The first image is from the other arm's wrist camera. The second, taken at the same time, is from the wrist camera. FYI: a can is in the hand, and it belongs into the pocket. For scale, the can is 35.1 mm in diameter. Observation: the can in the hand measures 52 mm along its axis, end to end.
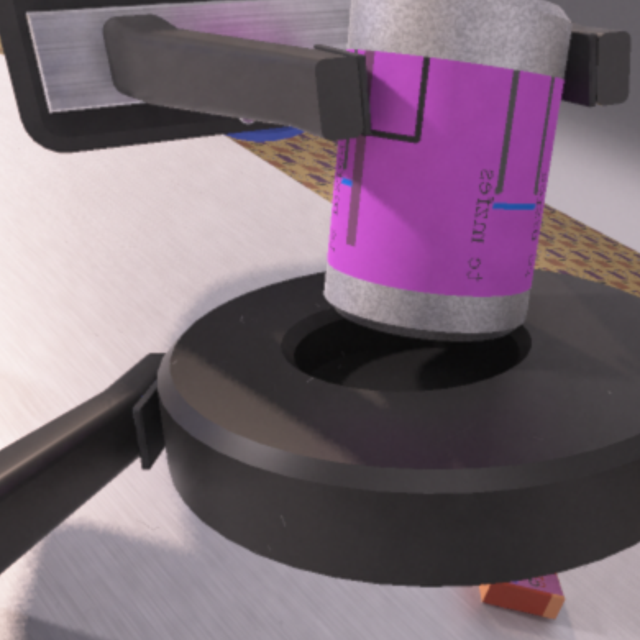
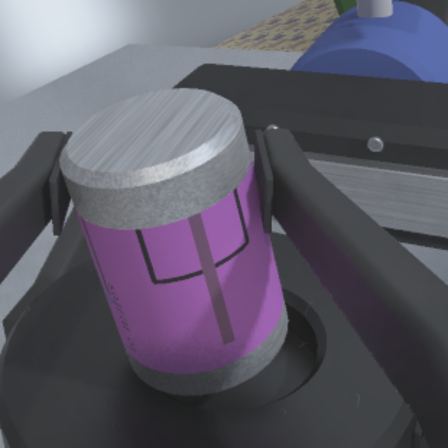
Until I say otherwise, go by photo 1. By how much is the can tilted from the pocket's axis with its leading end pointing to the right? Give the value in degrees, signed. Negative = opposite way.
-7

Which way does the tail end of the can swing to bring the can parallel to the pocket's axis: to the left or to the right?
left

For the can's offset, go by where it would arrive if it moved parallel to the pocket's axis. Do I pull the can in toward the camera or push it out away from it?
Pull it in toward the camera, 4.3 mm.

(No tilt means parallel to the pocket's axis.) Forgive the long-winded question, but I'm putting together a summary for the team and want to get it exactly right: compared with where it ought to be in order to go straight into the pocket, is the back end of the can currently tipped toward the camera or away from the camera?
Away

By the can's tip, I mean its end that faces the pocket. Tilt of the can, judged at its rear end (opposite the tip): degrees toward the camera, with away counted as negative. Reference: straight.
-6°
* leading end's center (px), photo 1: [424, 314]
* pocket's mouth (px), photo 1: [407, 337]
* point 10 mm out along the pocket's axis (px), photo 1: [406, 282]
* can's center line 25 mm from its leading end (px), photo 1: [442, 170]
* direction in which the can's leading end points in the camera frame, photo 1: [-0.13, 0.96, 0.26]
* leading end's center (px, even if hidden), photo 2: [208, 337]
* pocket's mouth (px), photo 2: [229, 336]
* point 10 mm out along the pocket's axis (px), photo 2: [226, 299]
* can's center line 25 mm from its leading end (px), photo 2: [181, 243]
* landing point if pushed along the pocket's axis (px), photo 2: [209, 347]
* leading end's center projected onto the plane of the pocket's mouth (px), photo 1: [424, 328]

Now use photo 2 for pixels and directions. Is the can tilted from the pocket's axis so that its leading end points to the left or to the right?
right
